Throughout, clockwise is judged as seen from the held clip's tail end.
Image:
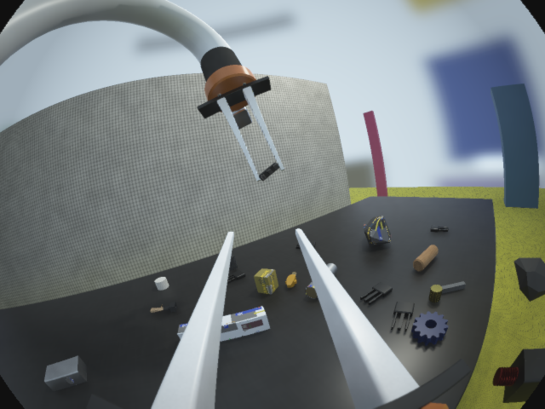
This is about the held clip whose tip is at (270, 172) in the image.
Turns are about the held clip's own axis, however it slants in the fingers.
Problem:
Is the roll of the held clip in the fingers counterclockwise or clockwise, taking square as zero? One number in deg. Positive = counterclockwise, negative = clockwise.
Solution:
-16

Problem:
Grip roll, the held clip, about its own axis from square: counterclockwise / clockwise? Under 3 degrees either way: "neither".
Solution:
clockwise
